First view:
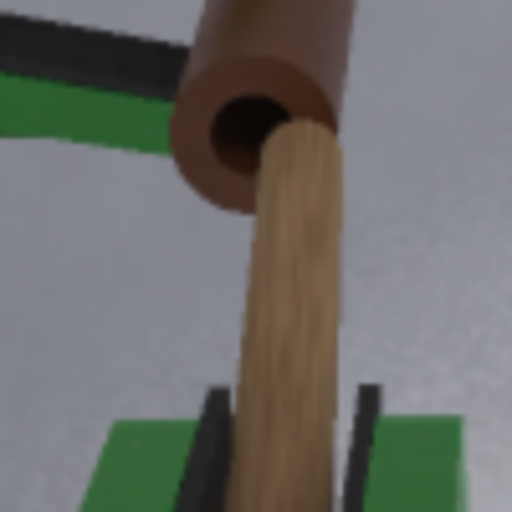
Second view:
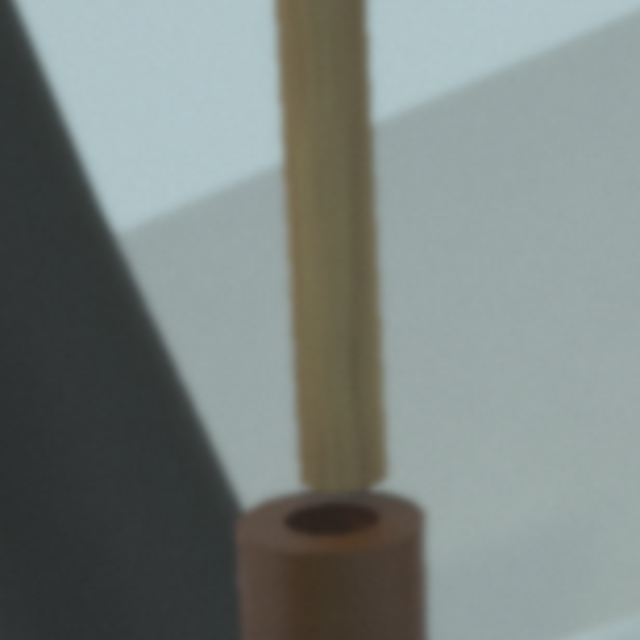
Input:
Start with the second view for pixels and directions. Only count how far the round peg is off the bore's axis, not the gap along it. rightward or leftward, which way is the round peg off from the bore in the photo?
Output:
rightward
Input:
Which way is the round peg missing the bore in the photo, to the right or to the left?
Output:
It's missing it to the right.
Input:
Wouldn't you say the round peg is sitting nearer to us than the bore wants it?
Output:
No
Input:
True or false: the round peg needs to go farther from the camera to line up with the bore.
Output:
False
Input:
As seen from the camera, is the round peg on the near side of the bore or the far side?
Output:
far
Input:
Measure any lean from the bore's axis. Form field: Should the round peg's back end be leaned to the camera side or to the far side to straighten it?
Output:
The back end should be leaned 2° to the camera side.
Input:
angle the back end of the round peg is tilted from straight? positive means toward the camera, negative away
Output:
-2°
